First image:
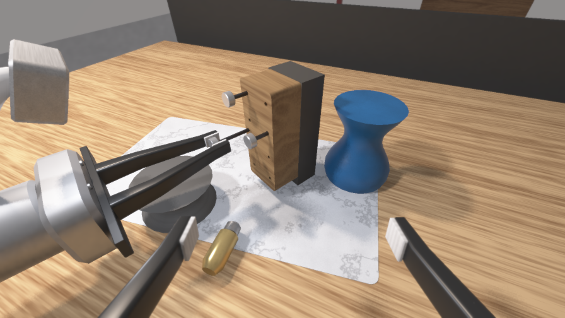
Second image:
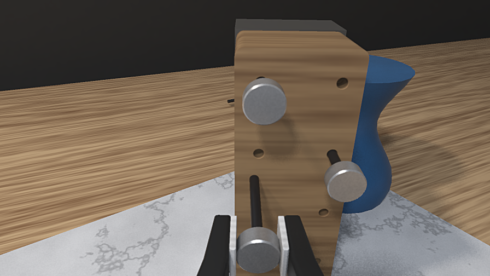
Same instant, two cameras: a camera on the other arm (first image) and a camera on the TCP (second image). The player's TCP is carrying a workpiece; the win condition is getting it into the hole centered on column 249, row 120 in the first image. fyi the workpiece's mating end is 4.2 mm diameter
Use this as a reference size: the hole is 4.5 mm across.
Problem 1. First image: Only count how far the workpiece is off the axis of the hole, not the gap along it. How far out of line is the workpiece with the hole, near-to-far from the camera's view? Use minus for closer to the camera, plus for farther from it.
+8 mm
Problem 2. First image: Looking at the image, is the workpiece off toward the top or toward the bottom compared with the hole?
It's off toward the bottom of the image.
